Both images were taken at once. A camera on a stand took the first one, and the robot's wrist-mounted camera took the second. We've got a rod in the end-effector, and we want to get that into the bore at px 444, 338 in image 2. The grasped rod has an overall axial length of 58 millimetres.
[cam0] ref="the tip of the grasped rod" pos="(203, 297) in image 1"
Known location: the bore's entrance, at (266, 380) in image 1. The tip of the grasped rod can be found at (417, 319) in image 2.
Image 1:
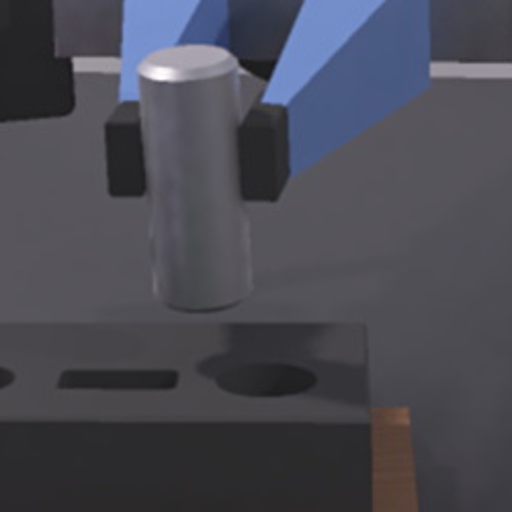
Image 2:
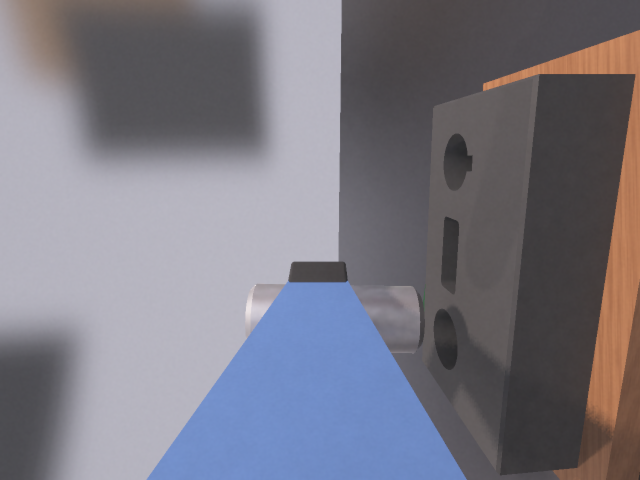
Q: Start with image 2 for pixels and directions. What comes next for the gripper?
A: Swing the rod's rear end 4° down in the image and 4° toward the camera, pivoting on its tip. Move the rod 8 mm down in the image and 17 mm away from the camera. Then slide it straight in.
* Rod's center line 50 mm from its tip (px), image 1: (189, 91)
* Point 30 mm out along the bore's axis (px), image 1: (263, 251)
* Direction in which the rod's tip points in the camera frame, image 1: [0.08, 0.97, 0.25]
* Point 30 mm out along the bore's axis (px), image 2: (368, 343)
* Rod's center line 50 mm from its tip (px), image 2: (273, 316)
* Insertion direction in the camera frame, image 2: [0.99, -0.04, 0.09]
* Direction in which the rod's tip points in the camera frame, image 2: [1.00, 0.02, 0.01]
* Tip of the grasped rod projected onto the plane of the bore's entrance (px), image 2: (460, 316)
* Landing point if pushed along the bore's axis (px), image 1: (205, 361)
